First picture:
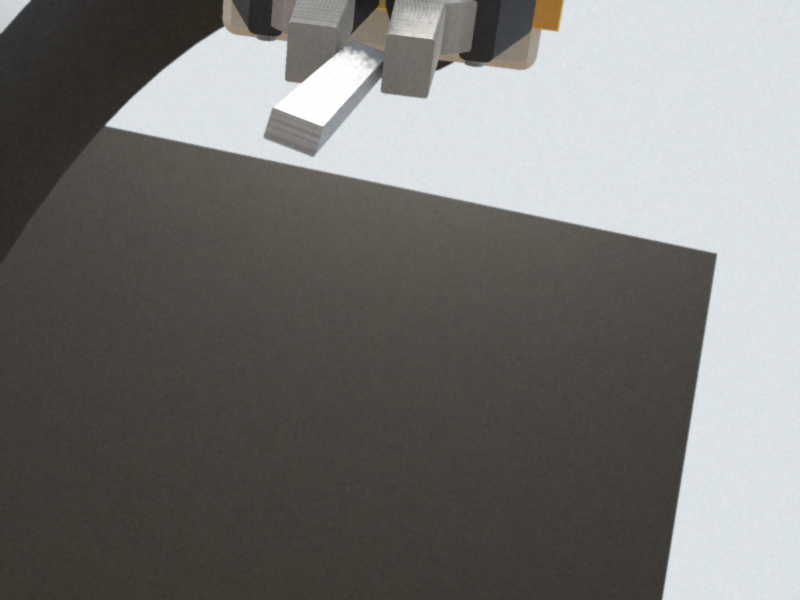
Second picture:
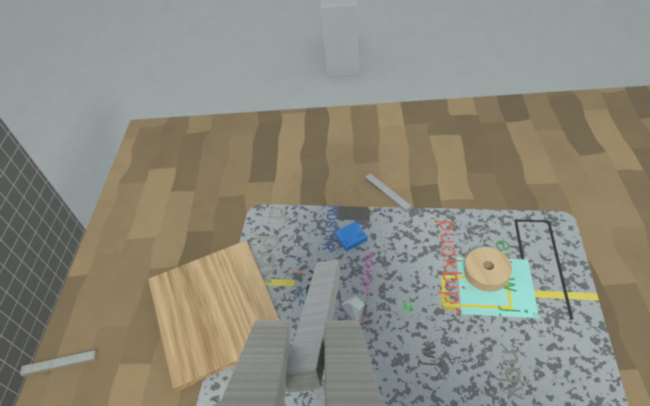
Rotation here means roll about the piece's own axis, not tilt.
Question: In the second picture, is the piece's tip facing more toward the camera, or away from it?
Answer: away

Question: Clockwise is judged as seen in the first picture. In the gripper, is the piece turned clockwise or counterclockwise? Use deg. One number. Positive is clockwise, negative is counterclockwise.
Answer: 13

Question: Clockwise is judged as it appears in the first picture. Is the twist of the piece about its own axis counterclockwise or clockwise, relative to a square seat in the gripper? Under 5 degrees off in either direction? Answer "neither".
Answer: clockwise

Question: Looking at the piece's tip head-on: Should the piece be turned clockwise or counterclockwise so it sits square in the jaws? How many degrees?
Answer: 13 degrees counterclockwise

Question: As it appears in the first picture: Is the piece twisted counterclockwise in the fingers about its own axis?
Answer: no
